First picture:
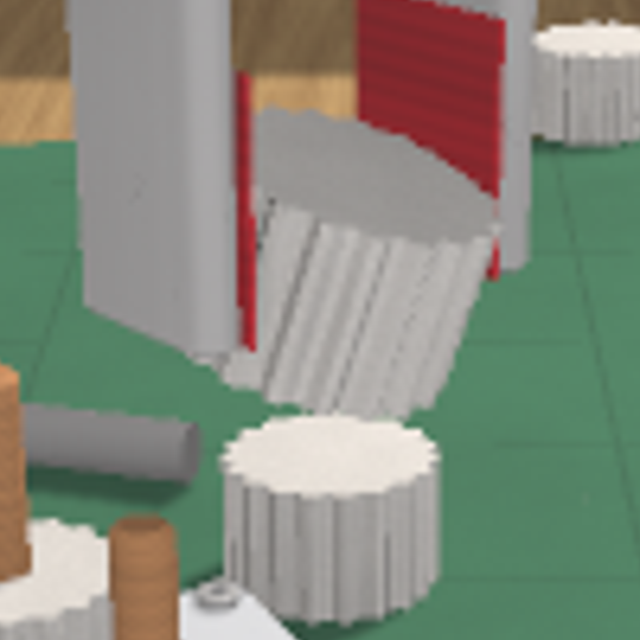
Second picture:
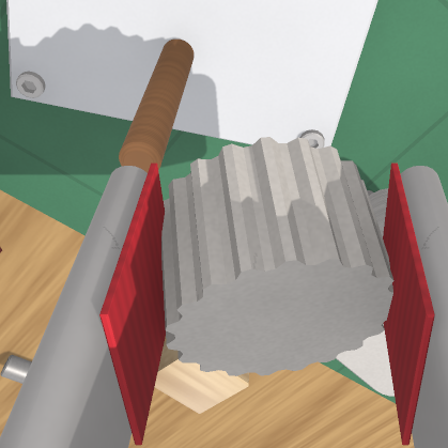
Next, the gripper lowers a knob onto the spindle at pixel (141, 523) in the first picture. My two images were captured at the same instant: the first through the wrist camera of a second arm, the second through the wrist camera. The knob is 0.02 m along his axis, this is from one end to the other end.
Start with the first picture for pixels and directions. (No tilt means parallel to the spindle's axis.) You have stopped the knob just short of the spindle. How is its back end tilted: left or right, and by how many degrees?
Right, 17°
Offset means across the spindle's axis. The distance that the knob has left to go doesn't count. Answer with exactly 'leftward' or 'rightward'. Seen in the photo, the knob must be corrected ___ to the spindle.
leftward
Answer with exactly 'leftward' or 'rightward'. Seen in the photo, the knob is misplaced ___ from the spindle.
rightward
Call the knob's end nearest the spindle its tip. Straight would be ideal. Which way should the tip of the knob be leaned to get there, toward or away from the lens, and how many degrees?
Toward the lens, 5°
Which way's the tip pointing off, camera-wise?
Away from the camera.
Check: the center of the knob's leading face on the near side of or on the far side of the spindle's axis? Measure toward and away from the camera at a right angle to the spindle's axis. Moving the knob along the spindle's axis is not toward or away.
far side
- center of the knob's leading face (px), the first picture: (301, 344)
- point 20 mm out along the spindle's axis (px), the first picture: (133, 346)
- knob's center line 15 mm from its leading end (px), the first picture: (341, 219)
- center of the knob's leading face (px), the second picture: (264, 209)
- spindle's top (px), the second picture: (138, 163)
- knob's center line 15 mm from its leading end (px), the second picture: (279, 292)
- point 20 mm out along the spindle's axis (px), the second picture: (111, 237)
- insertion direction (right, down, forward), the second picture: [0.00, -0.60, 0.80]
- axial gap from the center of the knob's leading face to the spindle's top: 14 mm
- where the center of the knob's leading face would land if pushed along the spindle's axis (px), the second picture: (267, 158)
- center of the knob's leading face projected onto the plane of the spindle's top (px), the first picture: (302, 466)
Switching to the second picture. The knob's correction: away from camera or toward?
Away from the camera.
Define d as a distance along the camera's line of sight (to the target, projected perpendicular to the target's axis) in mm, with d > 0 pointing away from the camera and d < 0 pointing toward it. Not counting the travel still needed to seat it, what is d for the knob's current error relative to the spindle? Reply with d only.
-7
